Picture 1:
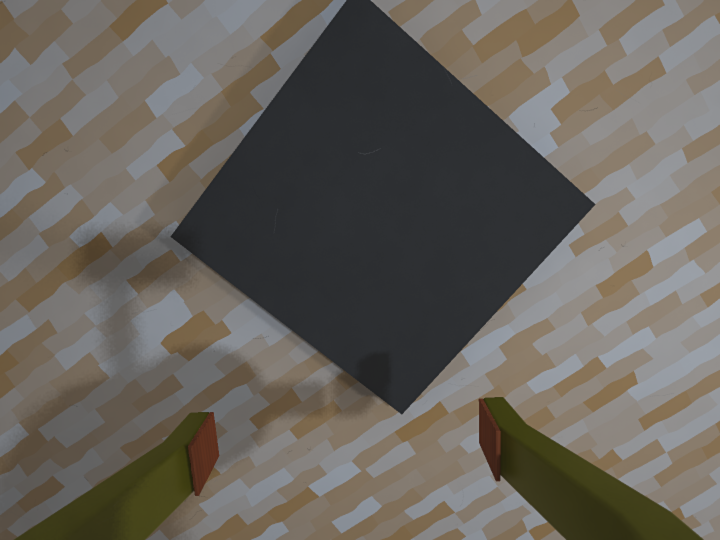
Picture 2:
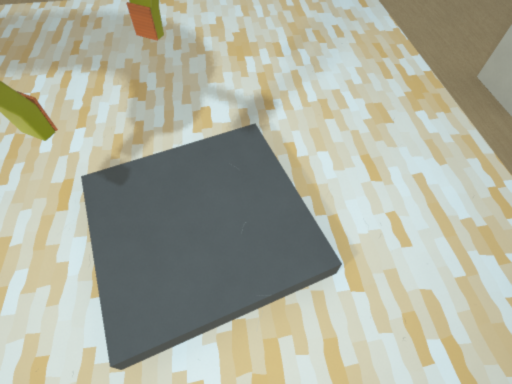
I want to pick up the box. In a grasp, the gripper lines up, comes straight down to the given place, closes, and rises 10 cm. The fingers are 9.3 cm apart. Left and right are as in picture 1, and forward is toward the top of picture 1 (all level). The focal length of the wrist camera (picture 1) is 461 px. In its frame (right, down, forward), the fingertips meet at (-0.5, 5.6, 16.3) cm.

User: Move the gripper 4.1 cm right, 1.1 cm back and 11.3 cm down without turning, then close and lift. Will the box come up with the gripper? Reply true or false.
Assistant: false

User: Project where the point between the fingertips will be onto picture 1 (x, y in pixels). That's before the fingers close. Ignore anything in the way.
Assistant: (422, 342)

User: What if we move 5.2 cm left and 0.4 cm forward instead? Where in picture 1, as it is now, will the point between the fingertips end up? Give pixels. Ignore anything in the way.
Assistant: (199, 416)

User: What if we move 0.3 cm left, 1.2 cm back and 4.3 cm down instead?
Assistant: (343, 400)

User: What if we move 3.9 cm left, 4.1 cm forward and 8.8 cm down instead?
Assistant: (277, 265)

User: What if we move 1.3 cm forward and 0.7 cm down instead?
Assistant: (347, 384)
